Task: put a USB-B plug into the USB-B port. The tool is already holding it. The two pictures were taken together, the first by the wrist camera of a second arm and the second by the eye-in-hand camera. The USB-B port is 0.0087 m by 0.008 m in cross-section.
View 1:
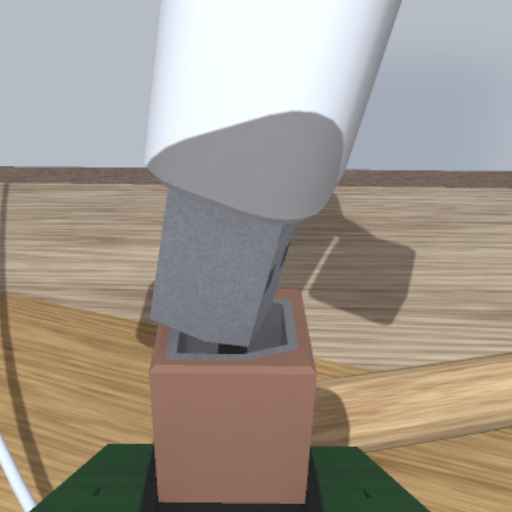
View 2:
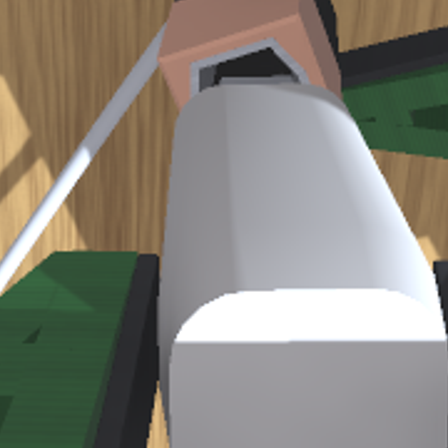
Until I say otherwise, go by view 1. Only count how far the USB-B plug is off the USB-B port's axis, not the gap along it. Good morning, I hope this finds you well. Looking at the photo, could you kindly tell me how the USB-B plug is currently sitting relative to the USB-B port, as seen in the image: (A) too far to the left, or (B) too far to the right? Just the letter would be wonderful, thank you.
A

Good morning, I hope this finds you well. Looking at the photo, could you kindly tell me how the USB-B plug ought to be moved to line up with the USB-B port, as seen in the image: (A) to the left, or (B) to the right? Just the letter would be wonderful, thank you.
B

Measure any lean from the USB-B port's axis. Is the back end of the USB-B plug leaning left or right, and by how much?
Right, 10°

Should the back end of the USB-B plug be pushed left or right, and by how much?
Left, 10°

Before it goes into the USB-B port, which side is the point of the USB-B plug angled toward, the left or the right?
It's angled toward the left.

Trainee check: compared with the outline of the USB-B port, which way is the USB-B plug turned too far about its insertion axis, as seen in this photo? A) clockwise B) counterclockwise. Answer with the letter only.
A

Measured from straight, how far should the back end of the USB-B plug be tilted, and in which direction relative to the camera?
9°, away from the camera
